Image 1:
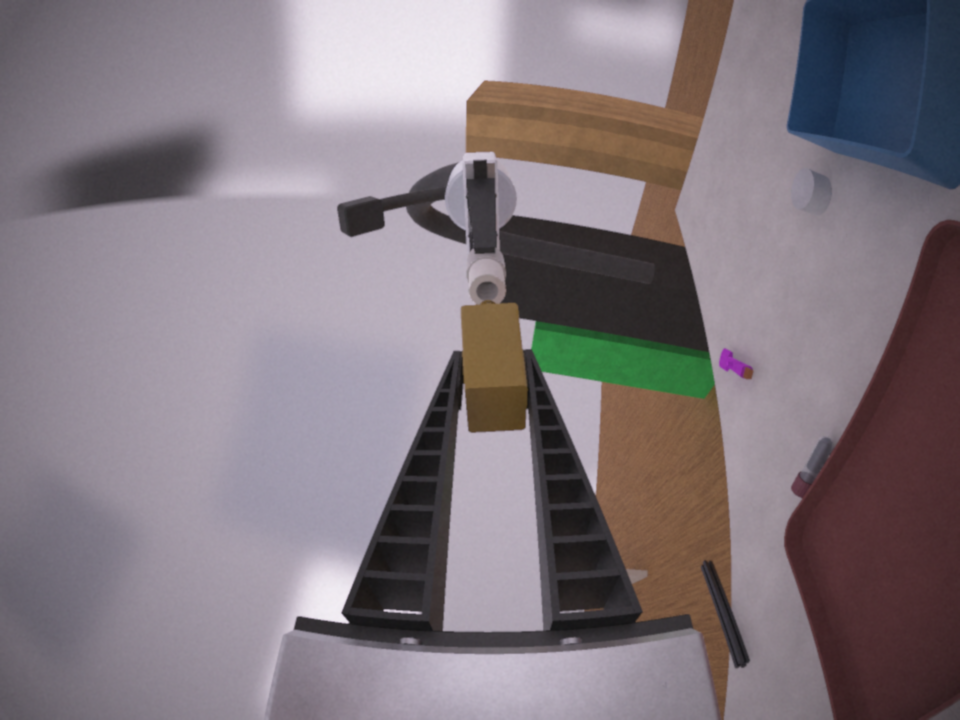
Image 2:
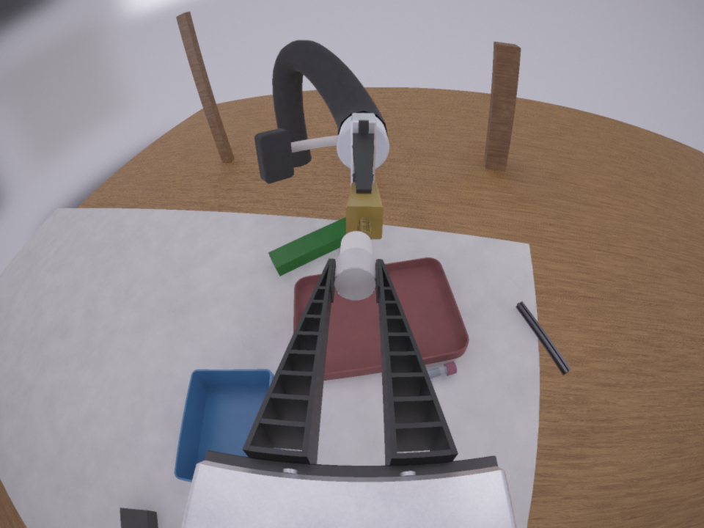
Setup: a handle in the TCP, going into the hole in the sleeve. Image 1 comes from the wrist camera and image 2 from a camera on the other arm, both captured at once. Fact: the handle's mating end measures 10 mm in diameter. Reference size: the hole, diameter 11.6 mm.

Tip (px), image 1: [488, 307]
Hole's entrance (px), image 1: [487, 291]
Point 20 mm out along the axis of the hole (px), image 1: [488, 309]
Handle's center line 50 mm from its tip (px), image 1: [492, 365]
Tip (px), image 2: [364, 237]
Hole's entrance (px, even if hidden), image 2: [356, 244]
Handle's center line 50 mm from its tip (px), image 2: [364, 206]
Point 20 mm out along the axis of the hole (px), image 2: [356, 229]
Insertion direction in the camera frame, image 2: [-0.01, 0.59, -0.81]
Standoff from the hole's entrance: 8.6 mm
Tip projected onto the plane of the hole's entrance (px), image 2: [364, 244]
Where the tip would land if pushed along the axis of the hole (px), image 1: [487, 300]

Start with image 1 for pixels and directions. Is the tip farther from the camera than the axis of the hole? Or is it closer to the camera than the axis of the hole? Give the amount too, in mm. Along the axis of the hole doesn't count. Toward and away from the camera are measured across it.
Farther, 5.2 mm

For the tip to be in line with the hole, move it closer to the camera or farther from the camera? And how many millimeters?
Closer, 5.2 mm

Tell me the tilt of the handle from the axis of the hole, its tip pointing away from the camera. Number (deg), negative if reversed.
0

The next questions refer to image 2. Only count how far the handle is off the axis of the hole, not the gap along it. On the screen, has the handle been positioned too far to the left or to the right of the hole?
It has been positioned too far to the right.

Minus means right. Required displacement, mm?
5.2 mm
